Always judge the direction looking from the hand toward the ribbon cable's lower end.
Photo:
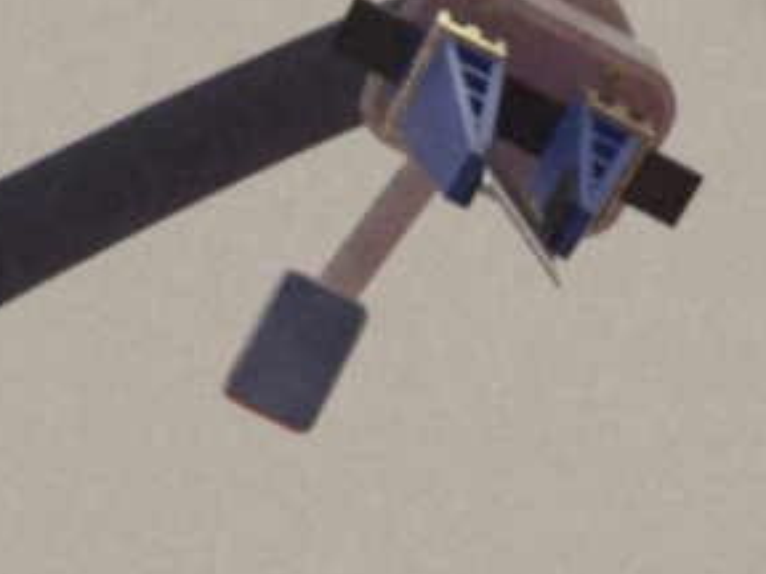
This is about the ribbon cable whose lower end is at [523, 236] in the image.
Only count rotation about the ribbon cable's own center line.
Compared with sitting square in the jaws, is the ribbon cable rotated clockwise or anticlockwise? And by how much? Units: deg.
Anticlockwise, 29°
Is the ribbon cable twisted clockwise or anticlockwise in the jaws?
Anticlockwise
